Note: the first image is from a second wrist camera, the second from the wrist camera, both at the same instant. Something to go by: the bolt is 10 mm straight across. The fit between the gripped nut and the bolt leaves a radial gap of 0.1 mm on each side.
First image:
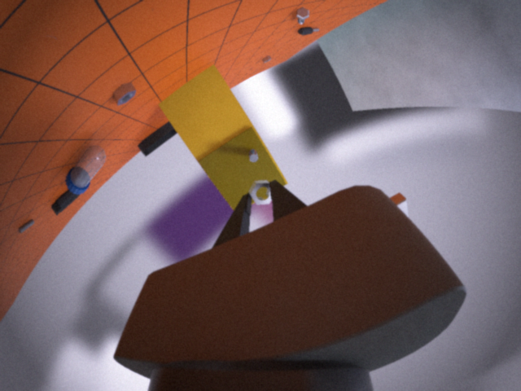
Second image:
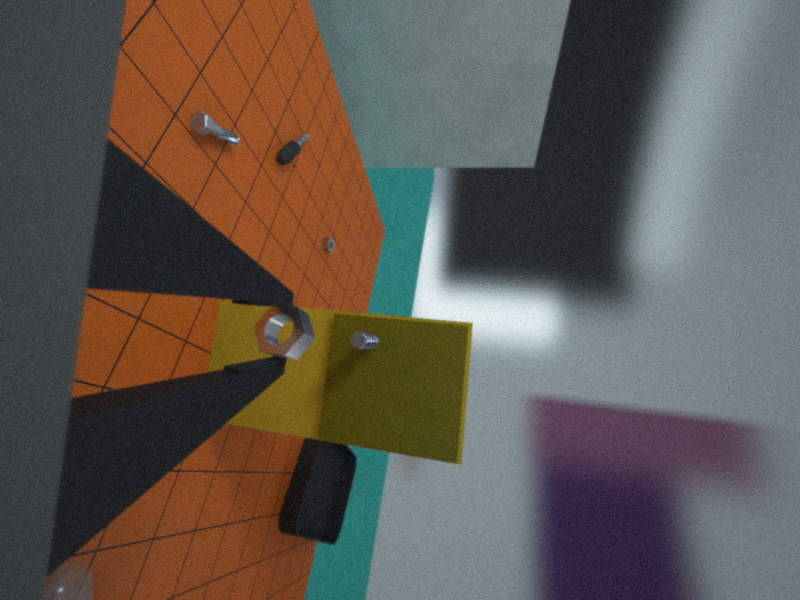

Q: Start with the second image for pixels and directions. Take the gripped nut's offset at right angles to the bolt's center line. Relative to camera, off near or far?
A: Near
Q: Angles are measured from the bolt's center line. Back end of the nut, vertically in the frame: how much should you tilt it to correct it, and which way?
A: 11°, down
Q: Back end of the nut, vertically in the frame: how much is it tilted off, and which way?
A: 11°, up
